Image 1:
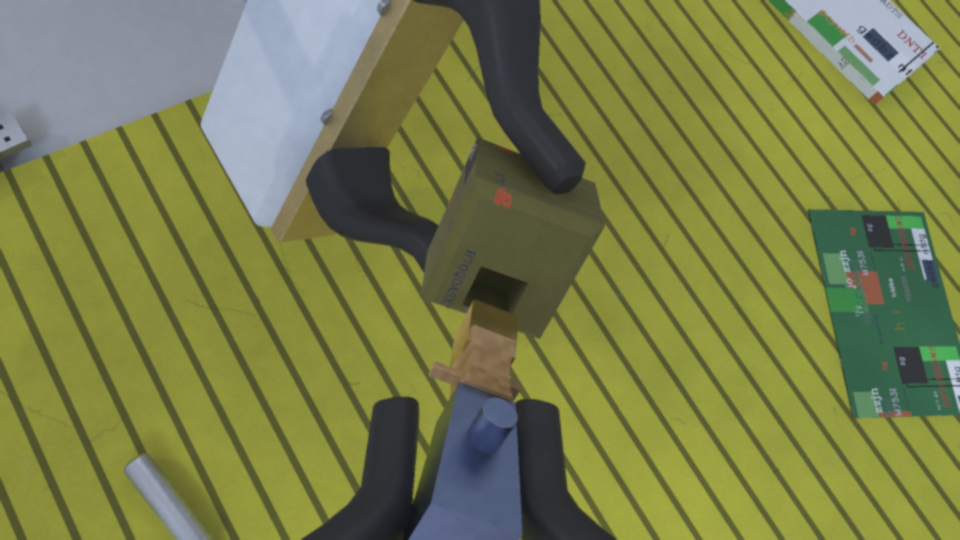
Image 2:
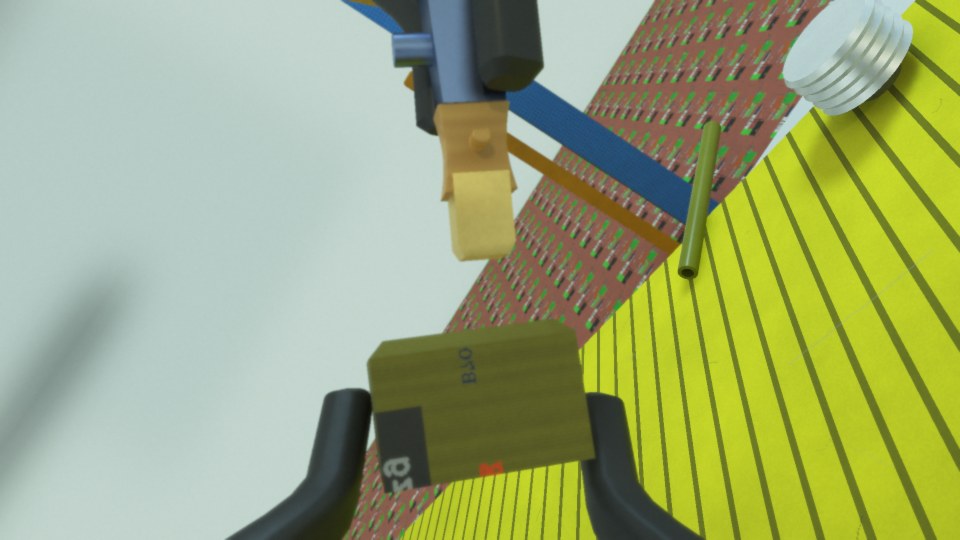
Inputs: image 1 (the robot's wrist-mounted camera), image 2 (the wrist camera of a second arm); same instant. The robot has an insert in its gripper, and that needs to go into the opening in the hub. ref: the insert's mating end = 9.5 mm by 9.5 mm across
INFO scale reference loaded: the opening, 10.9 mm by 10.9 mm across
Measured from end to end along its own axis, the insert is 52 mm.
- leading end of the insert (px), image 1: [487, 320]
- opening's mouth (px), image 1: [494, 294]
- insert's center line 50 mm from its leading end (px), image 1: [459, 533]
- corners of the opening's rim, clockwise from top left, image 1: [480, 266], [528, 283], [508, 320], [461, 305]
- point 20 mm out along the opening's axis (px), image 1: [494, 354]
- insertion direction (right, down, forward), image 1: [0.02, -0.55, 0.84]
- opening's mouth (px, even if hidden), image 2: [500, 328]
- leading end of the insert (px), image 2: [484, 257]
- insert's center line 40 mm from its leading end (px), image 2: [463, 30]
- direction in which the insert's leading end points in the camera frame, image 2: [0.09, 0.99, -0.08]
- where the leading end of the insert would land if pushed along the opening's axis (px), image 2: [494, 328]
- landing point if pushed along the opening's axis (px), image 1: [488, 285]
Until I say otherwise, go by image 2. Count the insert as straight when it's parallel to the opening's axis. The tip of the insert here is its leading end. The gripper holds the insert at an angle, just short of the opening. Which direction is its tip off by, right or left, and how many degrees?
Left, 3 degrees
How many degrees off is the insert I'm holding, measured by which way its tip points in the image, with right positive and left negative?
-3°
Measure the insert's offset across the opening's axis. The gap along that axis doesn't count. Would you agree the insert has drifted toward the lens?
Yes
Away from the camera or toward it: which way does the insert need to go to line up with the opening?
away
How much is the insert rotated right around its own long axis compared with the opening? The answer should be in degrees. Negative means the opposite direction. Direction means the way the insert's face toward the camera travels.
-1
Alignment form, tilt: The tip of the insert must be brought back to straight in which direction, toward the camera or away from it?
The tip must be brought back 3° toward the camera.
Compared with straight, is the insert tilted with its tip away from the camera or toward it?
It's tilted with its tip away from the camera.
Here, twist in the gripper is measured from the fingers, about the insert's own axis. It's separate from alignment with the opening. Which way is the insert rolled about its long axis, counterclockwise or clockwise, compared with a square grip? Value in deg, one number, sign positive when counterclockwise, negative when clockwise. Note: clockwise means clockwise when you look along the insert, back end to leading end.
-21
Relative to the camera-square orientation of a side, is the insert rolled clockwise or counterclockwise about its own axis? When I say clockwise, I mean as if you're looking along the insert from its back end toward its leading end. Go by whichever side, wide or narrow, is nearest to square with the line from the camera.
counterclockwise
